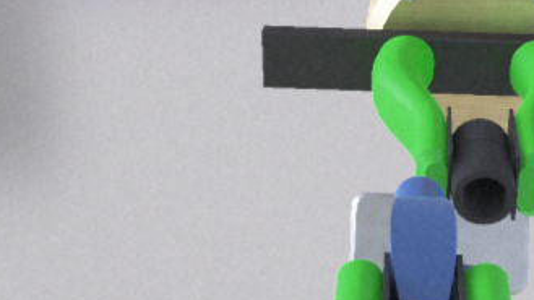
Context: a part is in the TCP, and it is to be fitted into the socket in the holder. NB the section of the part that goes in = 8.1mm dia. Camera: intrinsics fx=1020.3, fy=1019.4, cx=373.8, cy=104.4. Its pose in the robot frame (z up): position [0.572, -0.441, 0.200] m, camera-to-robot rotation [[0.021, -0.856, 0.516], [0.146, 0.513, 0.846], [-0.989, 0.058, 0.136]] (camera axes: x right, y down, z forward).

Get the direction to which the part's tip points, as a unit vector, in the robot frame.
[0.84, 0.53, 0.07]

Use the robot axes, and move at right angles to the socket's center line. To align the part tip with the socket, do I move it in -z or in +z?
-z

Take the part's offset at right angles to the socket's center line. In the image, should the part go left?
No

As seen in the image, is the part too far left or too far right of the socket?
Too far left

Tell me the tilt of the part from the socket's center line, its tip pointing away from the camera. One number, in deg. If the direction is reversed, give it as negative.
-2

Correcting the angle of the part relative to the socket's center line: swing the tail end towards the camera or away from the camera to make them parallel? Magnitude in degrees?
towards, 2°

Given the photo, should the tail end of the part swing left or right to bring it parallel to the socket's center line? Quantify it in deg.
left, 1°

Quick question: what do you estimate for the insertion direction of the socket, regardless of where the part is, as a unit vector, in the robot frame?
[0.83, 0.56, 0.05]

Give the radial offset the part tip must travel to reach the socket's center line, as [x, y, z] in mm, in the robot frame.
[-8.9, 14.1, -10.8]

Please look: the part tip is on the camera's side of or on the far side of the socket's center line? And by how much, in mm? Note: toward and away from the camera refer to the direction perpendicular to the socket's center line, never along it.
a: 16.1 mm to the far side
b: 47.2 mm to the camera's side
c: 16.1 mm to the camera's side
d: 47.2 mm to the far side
c

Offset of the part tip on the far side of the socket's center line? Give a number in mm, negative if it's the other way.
-16.1
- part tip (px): (419, 195)
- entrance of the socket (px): (484, 198)
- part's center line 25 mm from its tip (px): (420, 287)
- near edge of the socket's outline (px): (483, 177)
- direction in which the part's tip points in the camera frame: [0.03, -0.45, 0.89]
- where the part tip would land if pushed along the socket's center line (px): (421, 126)
